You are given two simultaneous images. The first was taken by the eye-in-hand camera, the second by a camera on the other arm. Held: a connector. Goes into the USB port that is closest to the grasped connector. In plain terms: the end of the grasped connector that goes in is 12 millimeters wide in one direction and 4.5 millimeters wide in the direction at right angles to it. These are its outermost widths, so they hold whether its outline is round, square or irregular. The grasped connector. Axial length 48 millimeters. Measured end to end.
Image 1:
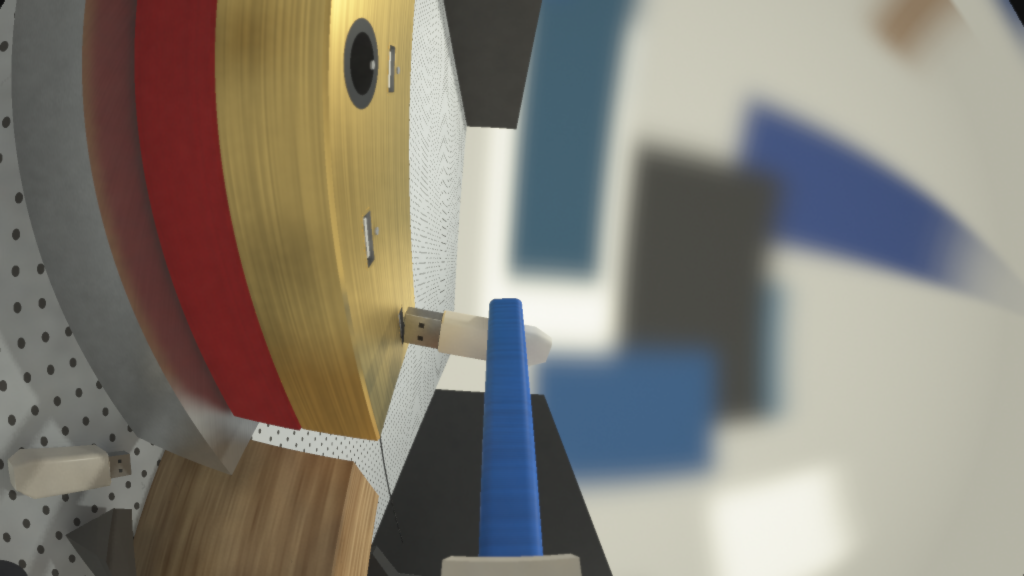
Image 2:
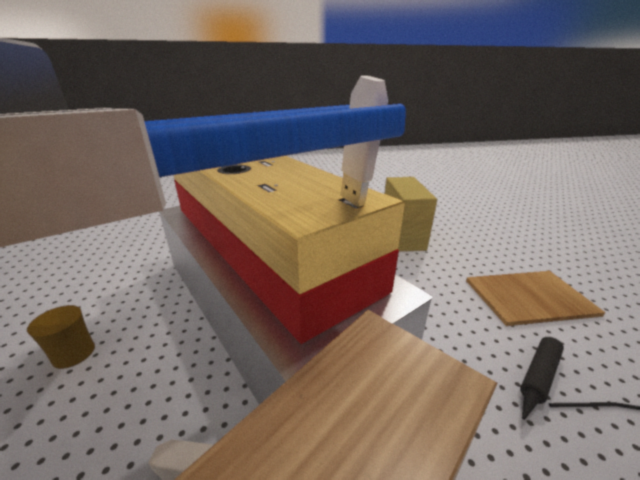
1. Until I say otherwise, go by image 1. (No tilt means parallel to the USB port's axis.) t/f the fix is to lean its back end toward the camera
true
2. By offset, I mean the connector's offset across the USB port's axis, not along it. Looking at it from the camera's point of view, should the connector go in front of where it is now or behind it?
front
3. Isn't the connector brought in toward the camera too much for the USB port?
No
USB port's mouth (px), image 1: (401, 326)
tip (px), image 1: (405, 324)
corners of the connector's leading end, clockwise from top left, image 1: (408, 306), (405, 334), (403, 342), (404, 313)
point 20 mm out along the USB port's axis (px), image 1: (462, 330)
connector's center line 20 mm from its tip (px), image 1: (464, 335)
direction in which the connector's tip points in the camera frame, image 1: [-0.98, -0.18, -0.11]
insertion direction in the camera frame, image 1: [-1.00, -0.06, -0.05]
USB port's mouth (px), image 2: (350, 202)
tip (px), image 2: (352, 200)
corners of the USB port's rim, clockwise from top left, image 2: (337, 199), (345, 197), (364, 206), (356, 208)
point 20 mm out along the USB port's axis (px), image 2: (353, 157)
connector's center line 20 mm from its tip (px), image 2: (359, 156)
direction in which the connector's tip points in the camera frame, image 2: [-0.08, 0.80, 0.59]
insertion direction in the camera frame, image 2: [0.00, 0.87, 0.49]
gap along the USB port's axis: 1.0 mm
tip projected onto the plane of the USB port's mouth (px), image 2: (352, 202)
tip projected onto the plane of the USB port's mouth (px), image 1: (402, 324)
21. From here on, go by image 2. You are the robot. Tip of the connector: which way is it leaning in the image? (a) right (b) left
b
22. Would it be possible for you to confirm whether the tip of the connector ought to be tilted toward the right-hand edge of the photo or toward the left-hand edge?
It ought to be tilted toward the right-hand edge.
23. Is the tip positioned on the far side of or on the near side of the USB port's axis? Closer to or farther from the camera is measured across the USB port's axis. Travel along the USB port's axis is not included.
far side
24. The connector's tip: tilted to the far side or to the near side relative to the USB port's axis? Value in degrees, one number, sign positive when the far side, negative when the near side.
+6
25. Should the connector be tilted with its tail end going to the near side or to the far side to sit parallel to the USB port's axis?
far side
